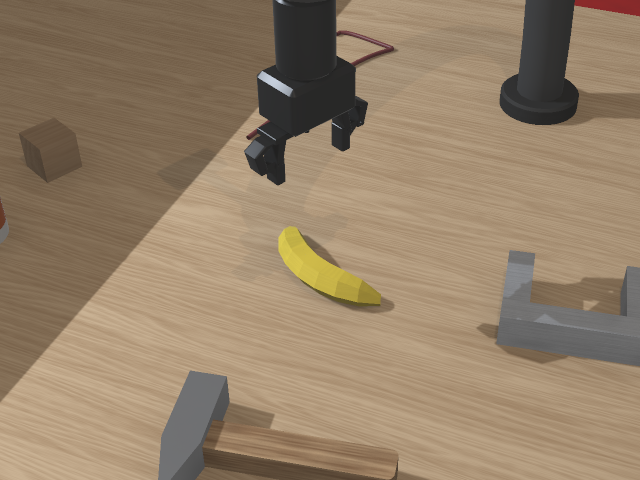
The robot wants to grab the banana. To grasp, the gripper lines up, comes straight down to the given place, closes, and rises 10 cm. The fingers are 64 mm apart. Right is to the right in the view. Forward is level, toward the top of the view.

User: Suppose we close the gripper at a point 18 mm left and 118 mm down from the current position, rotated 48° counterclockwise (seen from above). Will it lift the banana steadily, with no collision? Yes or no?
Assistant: No
